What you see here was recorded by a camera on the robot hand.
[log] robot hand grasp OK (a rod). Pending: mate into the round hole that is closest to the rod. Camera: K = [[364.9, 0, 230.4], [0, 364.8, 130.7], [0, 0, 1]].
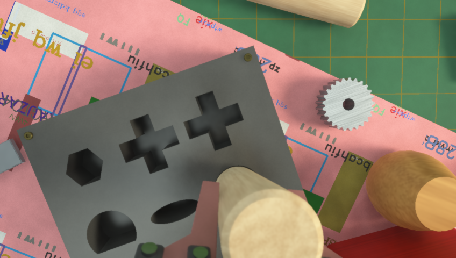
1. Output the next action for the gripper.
Tilt the rod's rear end 8° down in the image, pivoting on its tip. Shift the rod 0.6 mm right and 0.9 mm down in the image. Then guide it straight in.
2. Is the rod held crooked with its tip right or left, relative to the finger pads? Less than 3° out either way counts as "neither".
neither
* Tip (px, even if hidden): (237, 189)
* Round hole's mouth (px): (238, 189)
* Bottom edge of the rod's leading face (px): (237, 209)
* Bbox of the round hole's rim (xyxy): [214, 165, 261, 212]
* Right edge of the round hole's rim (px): (262, 188)
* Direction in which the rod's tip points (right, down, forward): [-0.06, 0.05, 1.00]
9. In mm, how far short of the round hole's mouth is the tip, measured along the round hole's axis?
Can't tell exactly when looking along the axis: about 0 to 10 mm. A side view would settle it.
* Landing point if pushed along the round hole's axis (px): (237, 187)
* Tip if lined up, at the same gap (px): (238, 190)
